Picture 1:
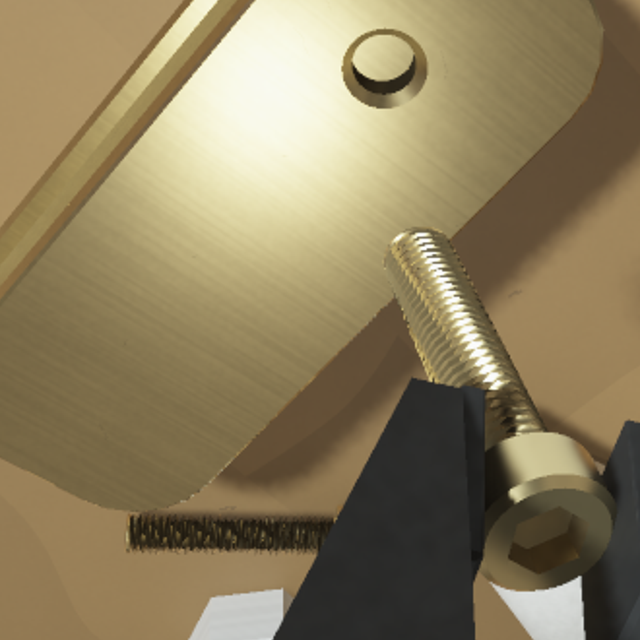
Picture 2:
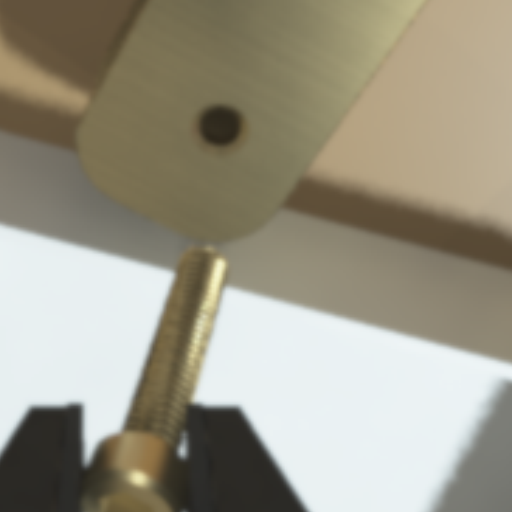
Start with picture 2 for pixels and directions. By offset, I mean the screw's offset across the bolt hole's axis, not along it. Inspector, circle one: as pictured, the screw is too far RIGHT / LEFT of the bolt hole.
Left
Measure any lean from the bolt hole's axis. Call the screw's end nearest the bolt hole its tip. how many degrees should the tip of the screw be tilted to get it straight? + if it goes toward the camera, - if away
-4.0°
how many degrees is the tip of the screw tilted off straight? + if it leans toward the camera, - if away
+4.0°
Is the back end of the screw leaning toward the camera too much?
No
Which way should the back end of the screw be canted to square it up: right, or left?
It should be canted right.
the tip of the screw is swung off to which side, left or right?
right
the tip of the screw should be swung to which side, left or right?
left
